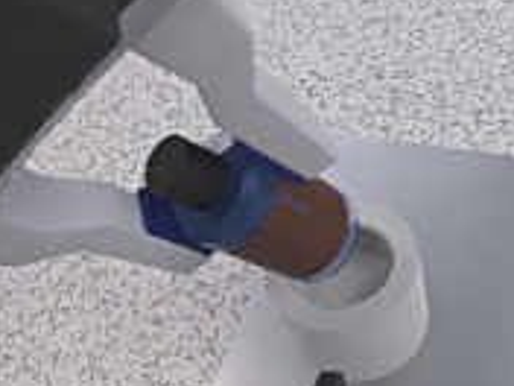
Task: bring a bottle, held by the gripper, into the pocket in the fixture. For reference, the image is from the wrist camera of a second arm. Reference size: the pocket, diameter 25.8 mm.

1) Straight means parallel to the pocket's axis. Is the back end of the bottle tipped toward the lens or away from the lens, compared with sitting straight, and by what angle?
Toward the lens, 10°
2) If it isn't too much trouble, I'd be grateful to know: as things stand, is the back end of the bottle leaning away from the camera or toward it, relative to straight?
Toward
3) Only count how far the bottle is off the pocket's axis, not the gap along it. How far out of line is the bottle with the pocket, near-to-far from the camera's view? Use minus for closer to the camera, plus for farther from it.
+3 mm
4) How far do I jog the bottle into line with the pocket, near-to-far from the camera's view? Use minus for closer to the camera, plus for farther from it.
-3 mm
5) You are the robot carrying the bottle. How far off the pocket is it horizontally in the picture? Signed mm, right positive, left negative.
-3 mm
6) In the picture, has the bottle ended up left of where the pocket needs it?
Yes
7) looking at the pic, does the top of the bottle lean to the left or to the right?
left
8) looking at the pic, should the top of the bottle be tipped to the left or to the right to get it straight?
right
